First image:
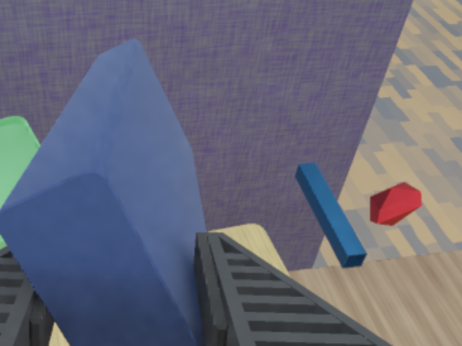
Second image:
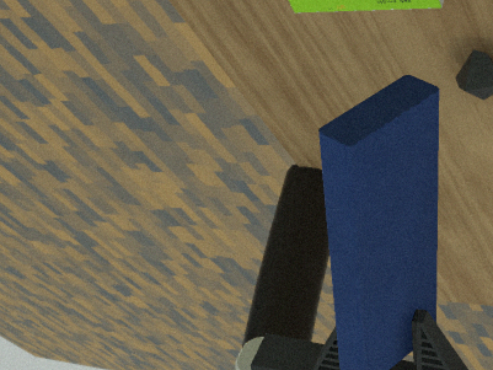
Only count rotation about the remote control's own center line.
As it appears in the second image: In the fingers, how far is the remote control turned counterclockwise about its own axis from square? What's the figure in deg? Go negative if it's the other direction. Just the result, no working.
-28
